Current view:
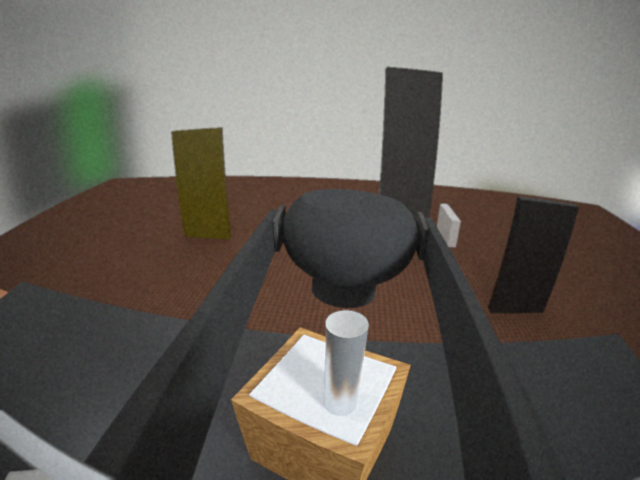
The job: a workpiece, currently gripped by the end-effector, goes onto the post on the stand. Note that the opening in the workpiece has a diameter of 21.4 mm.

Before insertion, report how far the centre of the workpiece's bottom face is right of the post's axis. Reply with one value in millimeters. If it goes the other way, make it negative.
-2.6

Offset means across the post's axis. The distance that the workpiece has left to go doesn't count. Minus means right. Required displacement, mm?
-2.6 mm

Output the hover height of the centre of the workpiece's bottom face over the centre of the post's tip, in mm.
22.1

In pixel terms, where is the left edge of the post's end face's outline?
[325, 322]

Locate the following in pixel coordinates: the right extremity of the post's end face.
[368, 324]

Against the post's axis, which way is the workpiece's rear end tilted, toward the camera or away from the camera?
away

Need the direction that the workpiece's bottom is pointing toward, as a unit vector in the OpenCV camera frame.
[-0.07, 0.93, 0.35]

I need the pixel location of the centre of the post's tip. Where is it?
[347, 323]

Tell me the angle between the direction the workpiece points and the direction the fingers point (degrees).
98

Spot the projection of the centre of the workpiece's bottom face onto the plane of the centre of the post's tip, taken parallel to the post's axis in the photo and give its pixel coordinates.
[340, 331]

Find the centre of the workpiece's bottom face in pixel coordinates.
[343, 291]

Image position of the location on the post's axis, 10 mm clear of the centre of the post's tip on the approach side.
[348, 306]

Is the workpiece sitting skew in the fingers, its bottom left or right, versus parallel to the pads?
left

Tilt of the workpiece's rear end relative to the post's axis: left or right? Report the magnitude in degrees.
3° right

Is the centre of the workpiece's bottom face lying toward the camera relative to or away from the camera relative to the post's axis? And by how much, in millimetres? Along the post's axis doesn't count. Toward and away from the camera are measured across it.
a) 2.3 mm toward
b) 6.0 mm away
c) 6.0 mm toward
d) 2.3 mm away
c
